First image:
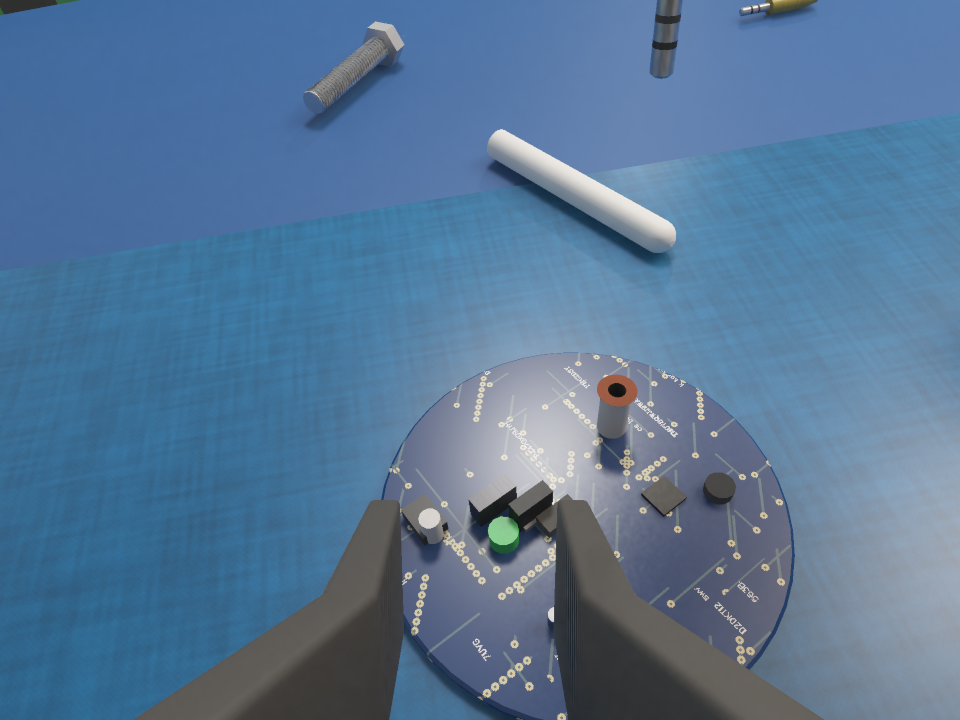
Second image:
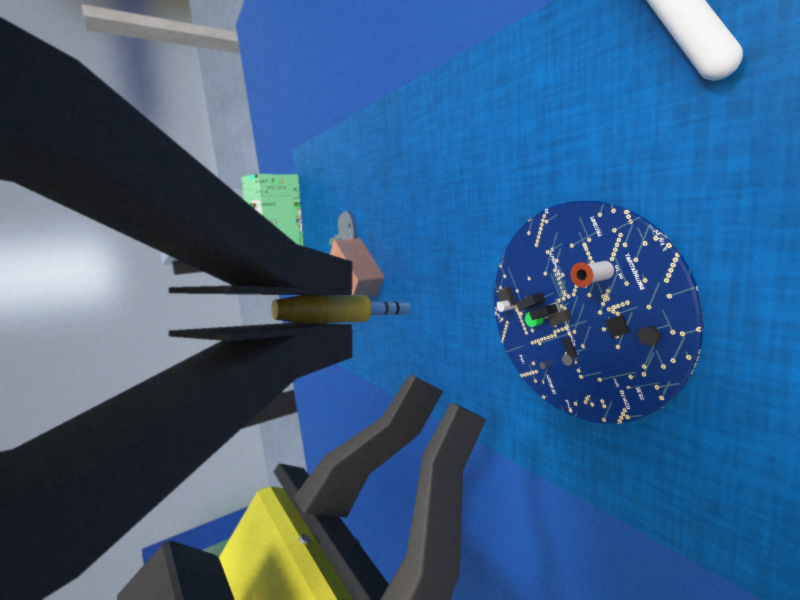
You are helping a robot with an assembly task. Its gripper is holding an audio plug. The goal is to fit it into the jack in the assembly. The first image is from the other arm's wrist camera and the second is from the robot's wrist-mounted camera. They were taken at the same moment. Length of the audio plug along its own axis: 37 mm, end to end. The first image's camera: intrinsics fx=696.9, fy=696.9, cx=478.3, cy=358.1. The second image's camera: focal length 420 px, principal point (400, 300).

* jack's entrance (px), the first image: (617, 390)
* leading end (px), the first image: (660, 75)
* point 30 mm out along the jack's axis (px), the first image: (631, 299)
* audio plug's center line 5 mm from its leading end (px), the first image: (665, 40)
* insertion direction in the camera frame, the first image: [0.06, 0.64, 0.77]
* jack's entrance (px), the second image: (581, 274)
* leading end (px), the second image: (408, 307)
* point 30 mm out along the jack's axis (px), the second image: (527, 285)
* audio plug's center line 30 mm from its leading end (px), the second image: (305, 309)
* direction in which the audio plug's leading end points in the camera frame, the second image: [0.81, 0.00, 0.58]
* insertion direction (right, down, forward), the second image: [0.84, -0.15, 0.53]
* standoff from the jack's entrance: 77.4 mm
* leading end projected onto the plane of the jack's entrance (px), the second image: (579, 274)
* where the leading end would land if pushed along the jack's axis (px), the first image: (613, 390)
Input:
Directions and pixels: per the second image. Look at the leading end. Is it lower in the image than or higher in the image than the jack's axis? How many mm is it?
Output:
higher, 0.3 mm
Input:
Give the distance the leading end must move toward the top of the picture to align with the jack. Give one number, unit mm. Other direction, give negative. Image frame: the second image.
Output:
-0.3
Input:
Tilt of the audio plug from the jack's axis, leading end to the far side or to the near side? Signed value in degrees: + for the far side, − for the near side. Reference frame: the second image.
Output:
+4
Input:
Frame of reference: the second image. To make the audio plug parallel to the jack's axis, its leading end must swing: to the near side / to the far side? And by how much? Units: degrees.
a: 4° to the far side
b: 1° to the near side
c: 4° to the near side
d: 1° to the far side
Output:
c
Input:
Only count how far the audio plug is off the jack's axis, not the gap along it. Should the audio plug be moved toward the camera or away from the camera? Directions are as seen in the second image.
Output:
toward the camera
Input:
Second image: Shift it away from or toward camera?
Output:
Toward
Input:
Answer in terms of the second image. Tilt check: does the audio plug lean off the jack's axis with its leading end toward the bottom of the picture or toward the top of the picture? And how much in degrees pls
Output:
down, 8°
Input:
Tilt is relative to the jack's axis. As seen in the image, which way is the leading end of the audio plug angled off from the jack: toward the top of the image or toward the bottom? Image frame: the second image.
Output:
bottom
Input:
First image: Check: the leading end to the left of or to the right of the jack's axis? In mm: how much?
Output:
left, 0.7 mm
